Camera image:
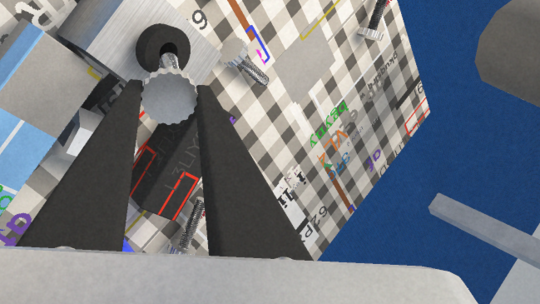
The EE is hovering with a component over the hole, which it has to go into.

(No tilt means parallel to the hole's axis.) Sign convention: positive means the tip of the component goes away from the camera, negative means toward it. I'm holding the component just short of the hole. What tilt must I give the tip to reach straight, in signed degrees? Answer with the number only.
-25
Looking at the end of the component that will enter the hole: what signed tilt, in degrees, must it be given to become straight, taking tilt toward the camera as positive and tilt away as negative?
25°
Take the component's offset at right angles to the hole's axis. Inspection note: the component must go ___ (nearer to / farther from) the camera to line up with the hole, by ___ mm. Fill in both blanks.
Farther from, 2 mm
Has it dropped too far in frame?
Yes
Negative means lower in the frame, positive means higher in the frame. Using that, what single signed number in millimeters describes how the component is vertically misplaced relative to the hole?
-3 mm
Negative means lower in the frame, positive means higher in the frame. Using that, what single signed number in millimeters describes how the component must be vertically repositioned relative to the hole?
+3 mm
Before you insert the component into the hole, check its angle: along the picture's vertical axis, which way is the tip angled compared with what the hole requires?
Up
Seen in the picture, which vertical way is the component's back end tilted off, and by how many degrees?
Down, 16°
